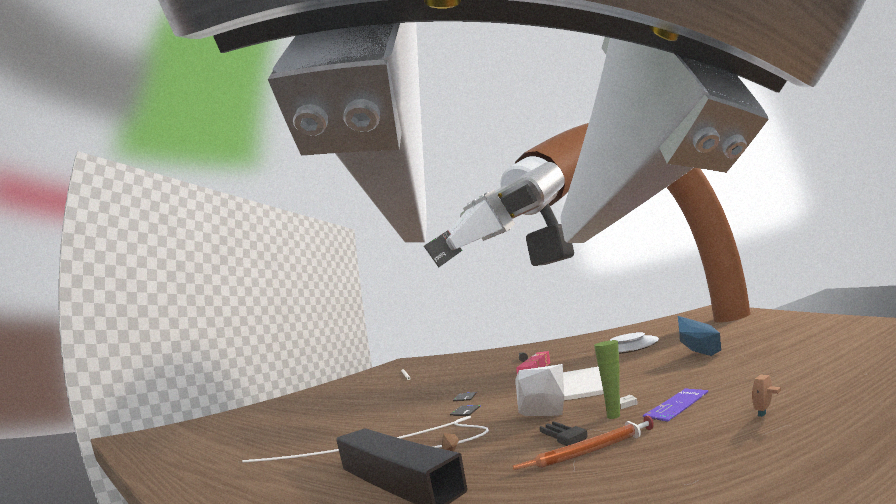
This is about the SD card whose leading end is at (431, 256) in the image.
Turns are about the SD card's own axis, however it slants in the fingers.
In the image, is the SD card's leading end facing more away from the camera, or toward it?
toward
